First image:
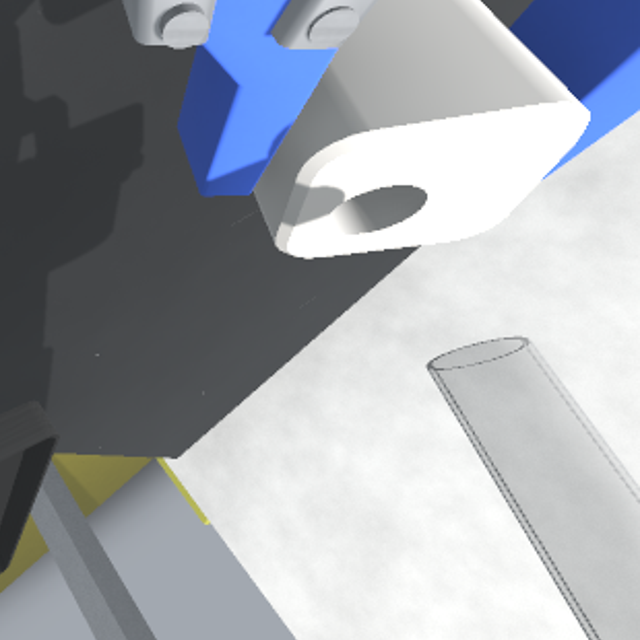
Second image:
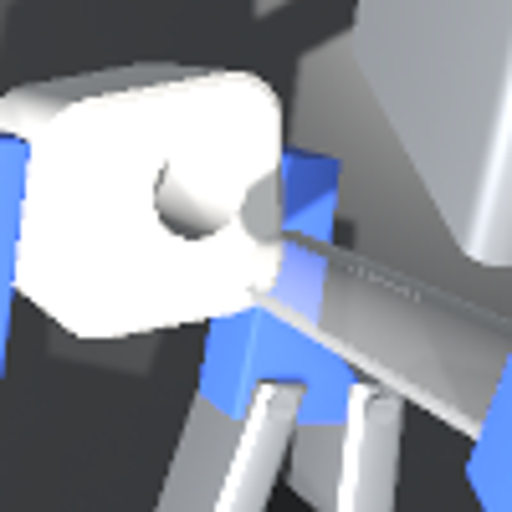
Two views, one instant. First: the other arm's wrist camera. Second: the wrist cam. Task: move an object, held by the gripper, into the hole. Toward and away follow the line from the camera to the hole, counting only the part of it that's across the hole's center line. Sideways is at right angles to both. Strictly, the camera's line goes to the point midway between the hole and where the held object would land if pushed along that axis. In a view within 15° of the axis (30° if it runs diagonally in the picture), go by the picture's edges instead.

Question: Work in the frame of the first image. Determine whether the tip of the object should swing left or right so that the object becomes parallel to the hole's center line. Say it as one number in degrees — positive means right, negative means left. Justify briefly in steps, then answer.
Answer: Tip at x=476, y=354
10 mm back along its center line: x=547, y=460
If it were straight, that would be at x=539, y=461
The difference has a component of 8.1 px right
At about 13.79 px/mm, that's 8.1 / 13.79 = 0.6 mm
Its tail end leans asin(0.6 / 10) = 3° that way, so its tip points left
Answer: 3
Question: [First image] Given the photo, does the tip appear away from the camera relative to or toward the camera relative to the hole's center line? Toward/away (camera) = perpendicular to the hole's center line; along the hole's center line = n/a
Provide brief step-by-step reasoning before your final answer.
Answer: The first image: tip at x=476, y=354, hole at x=375, y=211
The second image: tip at x=284, y=271, hole at x=199, y=191
Let g be the gap along the axis, d the offset away from the first image's camera, and s the offset to the right in the first image
s ≈ 1.7 mm
In the first image it looks 16.8 mm out along the axis: 0.9 g + 0.44 d = 16.8
In the second image it looks 12.5 mm out along the axis: 0.37 g - 0.76 d - 0.53 s = 12.5
Solving: g = 22.0 mm, d = -6.9 mm
Answer: Toward
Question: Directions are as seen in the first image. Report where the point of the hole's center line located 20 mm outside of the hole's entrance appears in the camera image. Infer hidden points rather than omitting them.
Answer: x=456, y=355
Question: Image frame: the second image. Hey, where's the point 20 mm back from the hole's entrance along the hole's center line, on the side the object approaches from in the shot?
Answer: x=261, y=211
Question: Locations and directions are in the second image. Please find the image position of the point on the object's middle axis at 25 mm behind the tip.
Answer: x=371, y=316
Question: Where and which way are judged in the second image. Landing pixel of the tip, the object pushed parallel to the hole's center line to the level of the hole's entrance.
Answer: x=214, y=241
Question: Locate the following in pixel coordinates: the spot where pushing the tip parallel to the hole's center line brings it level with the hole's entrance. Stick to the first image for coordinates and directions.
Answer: x=377, y=185
